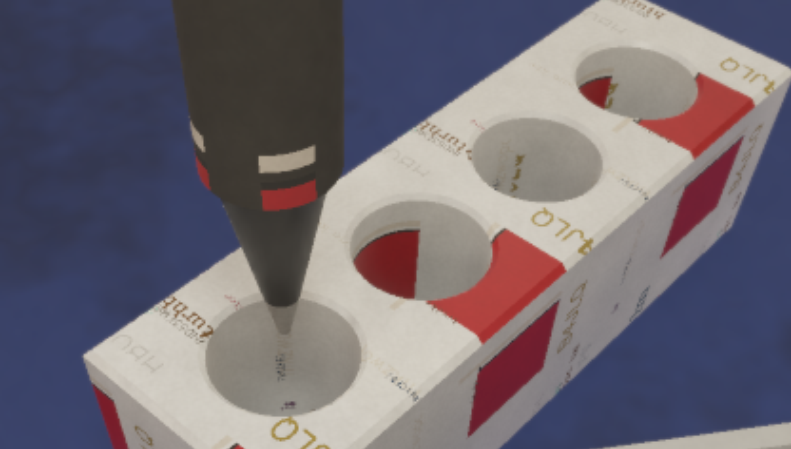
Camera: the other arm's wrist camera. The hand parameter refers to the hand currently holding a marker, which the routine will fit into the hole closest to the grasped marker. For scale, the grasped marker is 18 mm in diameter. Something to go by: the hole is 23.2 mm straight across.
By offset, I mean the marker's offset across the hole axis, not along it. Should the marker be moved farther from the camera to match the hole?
No
